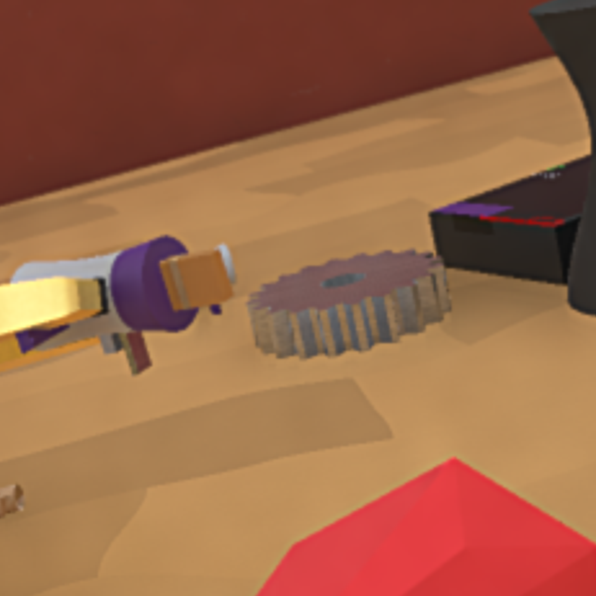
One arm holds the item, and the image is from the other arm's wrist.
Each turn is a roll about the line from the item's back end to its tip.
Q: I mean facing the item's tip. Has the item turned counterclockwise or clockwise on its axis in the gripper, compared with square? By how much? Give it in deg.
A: 20.3 degrees counterclockwise

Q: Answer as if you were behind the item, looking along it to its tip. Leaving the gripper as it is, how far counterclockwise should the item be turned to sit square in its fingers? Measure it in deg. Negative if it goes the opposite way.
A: 20.3

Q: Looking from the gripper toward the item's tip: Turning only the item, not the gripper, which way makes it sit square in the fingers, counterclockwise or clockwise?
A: Counterclockwise

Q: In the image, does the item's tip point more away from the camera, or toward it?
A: Toward
